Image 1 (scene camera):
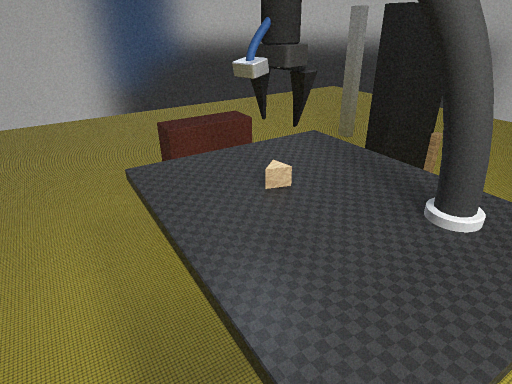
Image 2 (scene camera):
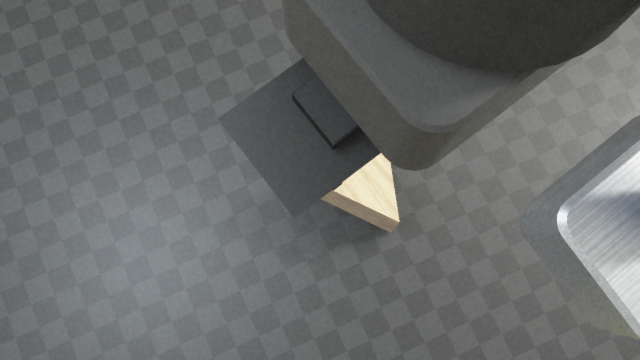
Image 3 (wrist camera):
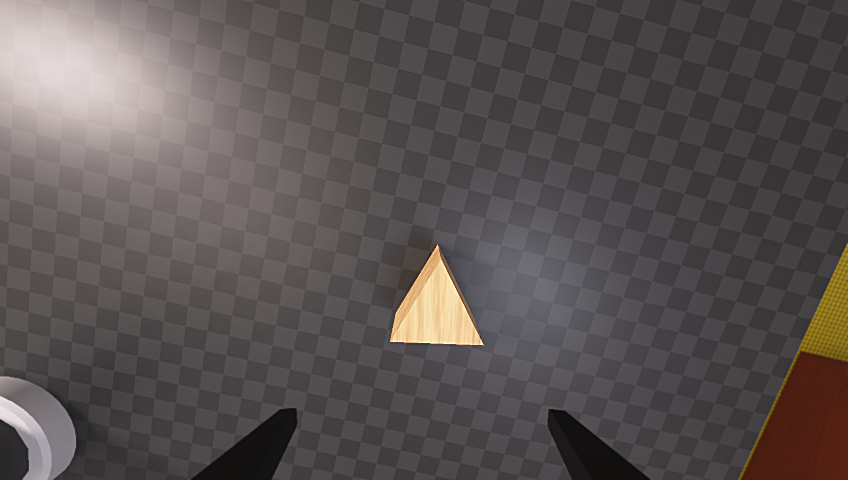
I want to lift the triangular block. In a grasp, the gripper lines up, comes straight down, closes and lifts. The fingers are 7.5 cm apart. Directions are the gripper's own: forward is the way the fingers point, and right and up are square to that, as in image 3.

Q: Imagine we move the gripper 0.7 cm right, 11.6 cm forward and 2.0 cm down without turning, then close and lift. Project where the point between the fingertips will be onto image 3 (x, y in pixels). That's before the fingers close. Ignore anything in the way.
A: (434, 322)

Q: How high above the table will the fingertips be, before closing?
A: 1.9 cm

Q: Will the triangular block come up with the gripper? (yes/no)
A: yes
